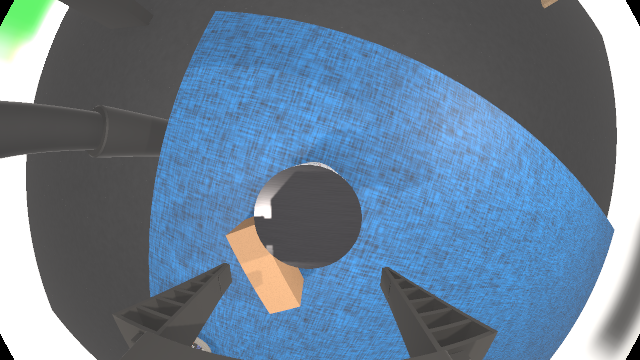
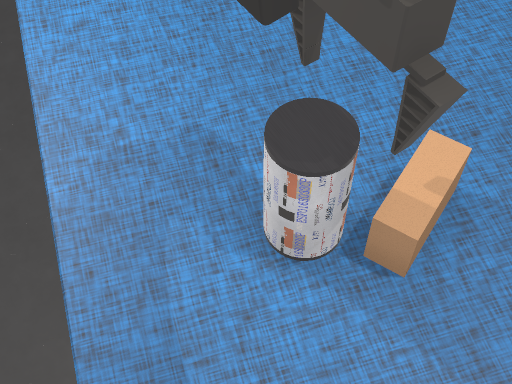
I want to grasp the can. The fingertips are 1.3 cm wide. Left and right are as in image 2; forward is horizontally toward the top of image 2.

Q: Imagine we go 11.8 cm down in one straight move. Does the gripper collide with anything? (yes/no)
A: yes
